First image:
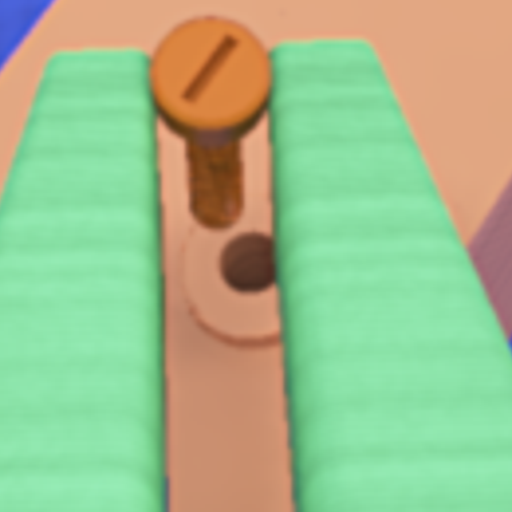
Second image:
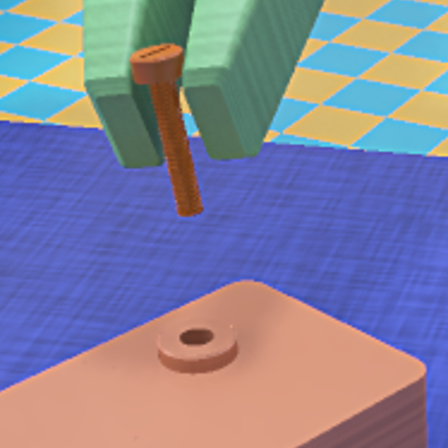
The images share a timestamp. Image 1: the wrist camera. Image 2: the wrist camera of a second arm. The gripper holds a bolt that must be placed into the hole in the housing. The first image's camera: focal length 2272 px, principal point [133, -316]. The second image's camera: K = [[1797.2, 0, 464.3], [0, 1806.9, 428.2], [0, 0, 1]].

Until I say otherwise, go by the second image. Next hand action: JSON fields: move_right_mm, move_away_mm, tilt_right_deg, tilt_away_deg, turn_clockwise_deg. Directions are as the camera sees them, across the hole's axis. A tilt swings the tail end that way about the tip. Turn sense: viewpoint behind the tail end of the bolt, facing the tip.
{"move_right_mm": -1.0, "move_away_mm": -3.7, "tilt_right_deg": 6, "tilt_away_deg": -7, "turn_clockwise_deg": 0}
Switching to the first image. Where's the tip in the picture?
[216, 205]
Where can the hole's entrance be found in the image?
[251, 262]
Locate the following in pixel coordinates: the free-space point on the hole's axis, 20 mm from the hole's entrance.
[210, 148]
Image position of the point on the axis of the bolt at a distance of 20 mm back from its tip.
[211, 94]
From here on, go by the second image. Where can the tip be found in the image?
[190, 212]
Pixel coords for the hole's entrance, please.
[196, 337]
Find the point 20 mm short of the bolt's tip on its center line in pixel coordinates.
[161, 79]
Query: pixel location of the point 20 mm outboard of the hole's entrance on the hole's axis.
[184, 216]
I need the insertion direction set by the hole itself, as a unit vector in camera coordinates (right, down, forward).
[0.01, 0.84, 0.55]
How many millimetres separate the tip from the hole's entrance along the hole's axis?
19 mm
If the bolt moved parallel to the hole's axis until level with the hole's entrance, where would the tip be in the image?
[201, 324]
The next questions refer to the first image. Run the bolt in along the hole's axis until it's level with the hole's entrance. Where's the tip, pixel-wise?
[255, 308]
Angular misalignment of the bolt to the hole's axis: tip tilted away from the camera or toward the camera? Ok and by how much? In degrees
away, 7 degrees
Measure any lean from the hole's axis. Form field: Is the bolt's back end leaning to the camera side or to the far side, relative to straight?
The back end leans 7° to the camera side.
